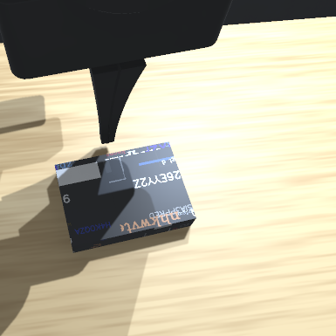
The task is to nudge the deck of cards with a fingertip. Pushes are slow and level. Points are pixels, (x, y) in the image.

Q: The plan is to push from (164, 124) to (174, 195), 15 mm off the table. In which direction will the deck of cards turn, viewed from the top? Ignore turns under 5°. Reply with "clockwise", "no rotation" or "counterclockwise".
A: clockwise
